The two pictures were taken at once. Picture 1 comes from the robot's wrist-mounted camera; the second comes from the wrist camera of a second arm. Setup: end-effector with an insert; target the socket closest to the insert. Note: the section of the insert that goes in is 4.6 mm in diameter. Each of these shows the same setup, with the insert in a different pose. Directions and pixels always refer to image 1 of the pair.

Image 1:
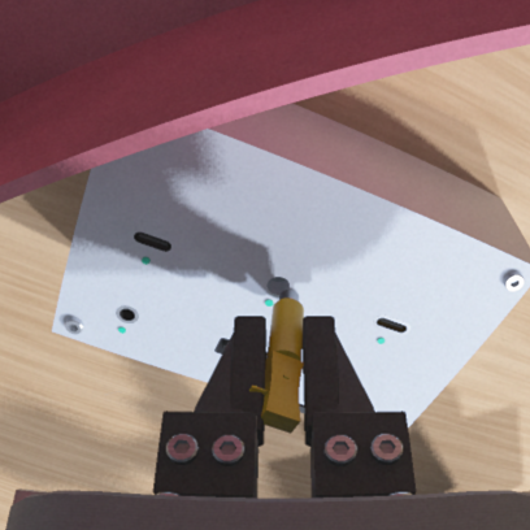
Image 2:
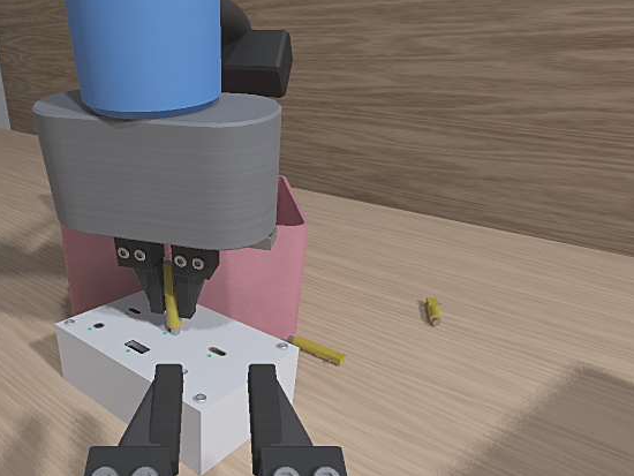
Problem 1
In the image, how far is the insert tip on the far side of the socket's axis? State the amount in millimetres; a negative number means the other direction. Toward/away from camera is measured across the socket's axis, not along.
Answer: 3.0
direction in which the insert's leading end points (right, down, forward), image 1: [0.06, -0.61, 0.79]

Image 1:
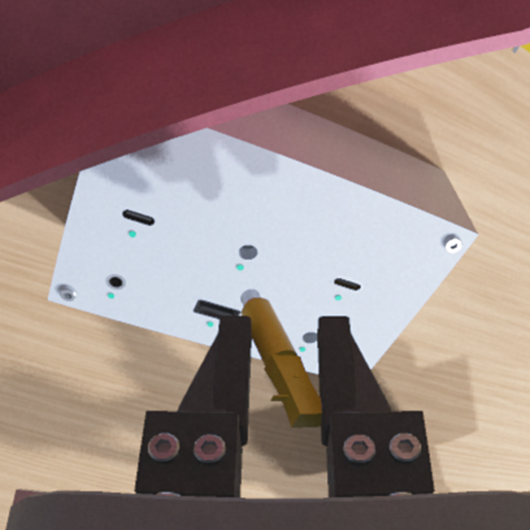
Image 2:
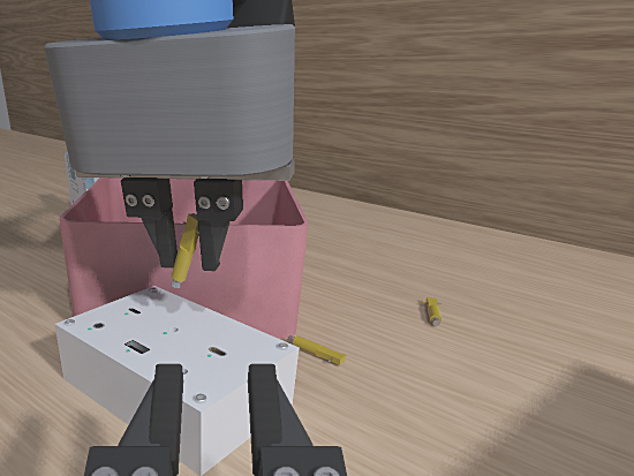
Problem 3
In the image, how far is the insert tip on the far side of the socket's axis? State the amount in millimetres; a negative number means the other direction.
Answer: -4.7
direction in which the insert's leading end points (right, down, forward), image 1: [-0.36, -0.62, 0.70]

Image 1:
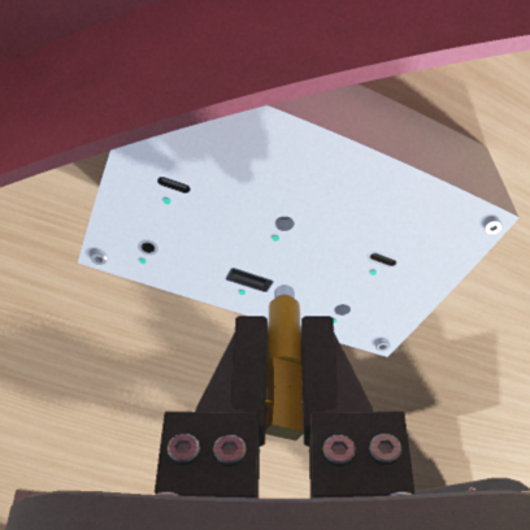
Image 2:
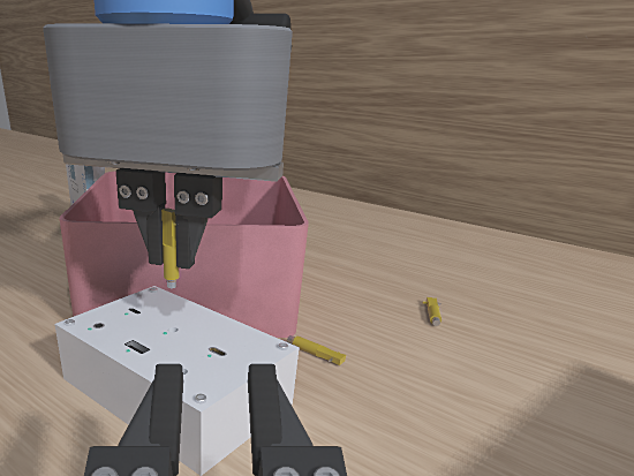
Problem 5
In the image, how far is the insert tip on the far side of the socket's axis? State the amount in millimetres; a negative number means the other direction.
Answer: 0.0
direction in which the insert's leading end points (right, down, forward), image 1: [0.00, -0.72, 0.69]
